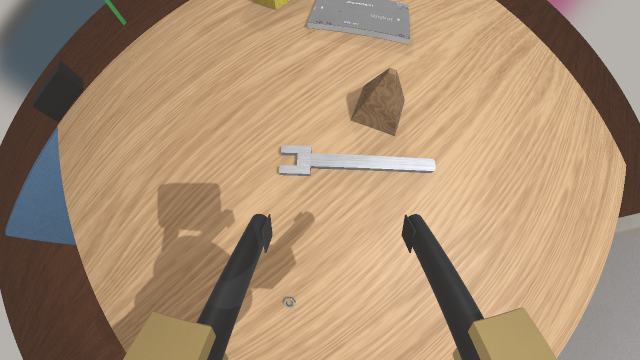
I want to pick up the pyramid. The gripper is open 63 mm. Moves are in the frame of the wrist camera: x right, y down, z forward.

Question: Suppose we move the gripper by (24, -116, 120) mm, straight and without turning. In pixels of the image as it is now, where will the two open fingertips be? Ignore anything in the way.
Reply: (321, 86) and (382, 87)

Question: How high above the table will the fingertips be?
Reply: 29 mm

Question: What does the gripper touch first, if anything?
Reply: The pyramid

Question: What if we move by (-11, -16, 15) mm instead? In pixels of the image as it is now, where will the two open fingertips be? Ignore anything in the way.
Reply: (256, 190) and (374, 191)

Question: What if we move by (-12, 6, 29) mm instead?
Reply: (262, 225) and (367, 226)

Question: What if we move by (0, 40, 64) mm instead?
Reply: (289, 260) and (372, 261)

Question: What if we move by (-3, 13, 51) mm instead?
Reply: (282, 229) and (374, 230)

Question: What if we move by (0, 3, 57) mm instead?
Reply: (287, 213) and (376, 214)

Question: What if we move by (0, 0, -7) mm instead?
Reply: (268, 227) and (407, 227)

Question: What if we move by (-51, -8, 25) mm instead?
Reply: (200, 202) and (300, 204)
